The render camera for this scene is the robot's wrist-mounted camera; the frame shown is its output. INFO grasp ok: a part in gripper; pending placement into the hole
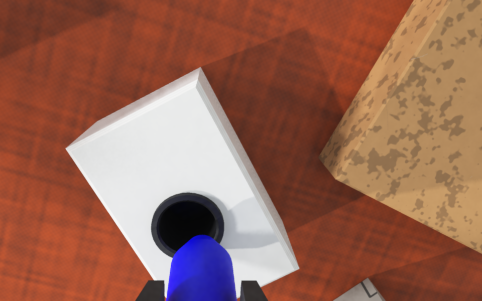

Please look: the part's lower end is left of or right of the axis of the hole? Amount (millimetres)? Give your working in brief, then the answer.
Leading end at (201, 249), hole at (187, 228)
Gap along the axis ≈ 2.3 mm
Pushed straight in, it lands at (202, 244)
Its miss has a component of 15.5 px right
Scale that way ≈ 4.05 px/mm
Offset = 15.5 / 4.05 = 3.8 mm
So: 3.8 mm right
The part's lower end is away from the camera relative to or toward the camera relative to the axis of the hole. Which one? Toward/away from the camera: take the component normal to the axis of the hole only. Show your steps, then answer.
Leading end at (201, 249), hole at (187, 228)
Gap along the axis ≈ 2.3 mm
Pushed straight in, it lands at (202, 244)
Its miss has a component of 14.6 px away from the camera
Scale that way ≈ 3.63 px/mm
Offset = 14.6 / 3.63 = 4.0 mm
So: away
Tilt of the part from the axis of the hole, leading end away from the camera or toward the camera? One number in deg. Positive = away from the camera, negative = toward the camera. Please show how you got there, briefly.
If it were straight, the part would be seen about 30° from end-on
It's seen about 30° from end-on
Its tail end leans 30 - 30 = 0°
So: 0
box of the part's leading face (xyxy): [186, 235, 217, 262]
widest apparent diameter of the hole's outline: 58 px
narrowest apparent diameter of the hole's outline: 52 px
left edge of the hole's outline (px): (158, 227)
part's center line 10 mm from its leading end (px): (201, 272)
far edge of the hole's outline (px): (186, 254)
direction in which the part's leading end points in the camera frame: [-0.08, -0.29, 0.95]
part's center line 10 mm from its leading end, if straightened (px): (201, 272)
